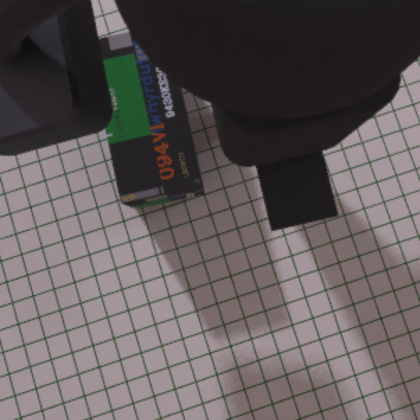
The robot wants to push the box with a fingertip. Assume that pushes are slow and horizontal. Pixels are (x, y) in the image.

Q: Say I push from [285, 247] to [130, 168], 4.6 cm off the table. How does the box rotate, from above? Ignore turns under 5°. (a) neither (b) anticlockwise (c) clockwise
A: c

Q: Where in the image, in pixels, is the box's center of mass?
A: [150, 123]

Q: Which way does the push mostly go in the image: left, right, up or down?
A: left
